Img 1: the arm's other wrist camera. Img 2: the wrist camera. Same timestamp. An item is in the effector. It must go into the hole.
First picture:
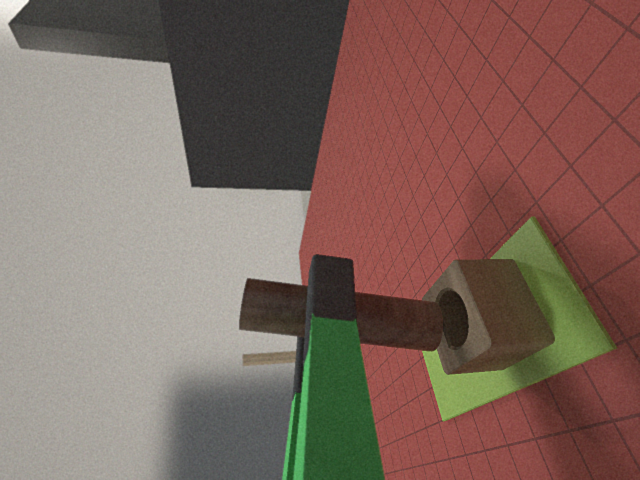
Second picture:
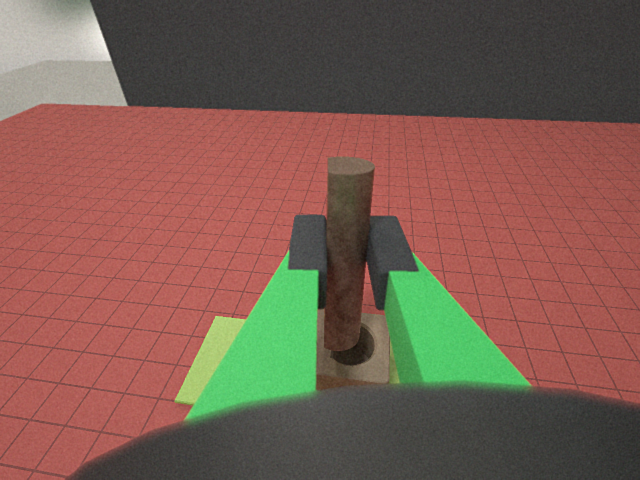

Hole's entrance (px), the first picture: [449, 318]
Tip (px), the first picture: [431, 326]
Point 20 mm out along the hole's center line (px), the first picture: [396, 320]
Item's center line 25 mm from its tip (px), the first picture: [364, 318]
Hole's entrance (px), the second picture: [350, 341]
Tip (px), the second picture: [336, 333]
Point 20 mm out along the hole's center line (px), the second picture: [352, 308]
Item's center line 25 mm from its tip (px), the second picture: [339, 281]
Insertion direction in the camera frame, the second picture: [0.02, 0.78, 0.63]
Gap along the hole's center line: 4.8 mm
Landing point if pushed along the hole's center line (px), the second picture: [336, 341]
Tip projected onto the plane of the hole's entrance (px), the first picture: [443, 325]

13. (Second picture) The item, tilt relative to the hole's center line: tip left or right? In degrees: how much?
1.0 deg left

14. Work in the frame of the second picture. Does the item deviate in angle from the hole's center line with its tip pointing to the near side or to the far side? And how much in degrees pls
9.7 deg to the near side

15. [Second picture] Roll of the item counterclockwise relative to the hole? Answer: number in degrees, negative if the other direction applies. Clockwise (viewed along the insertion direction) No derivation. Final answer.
+8.6

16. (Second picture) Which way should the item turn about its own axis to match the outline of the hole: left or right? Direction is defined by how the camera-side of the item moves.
Left

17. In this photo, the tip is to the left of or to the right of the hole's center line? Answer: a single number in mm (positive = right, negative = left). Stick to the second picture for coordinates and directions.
-5.3

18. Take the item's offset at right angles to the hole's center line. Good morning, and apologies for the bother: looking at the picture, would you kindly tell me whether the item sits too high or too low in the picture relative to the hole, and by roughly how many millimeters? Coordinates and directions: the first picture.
Too low, by 2.5 mm

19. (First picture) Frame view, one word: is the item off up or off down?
down

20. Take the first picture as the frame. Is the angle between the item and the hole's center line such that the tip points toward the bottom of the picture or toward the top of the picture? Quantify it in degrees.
9.1 deg down

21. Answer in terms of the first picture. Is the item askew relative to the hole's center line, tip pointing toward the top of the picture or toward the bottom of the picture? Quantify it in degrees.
9.1 deg down
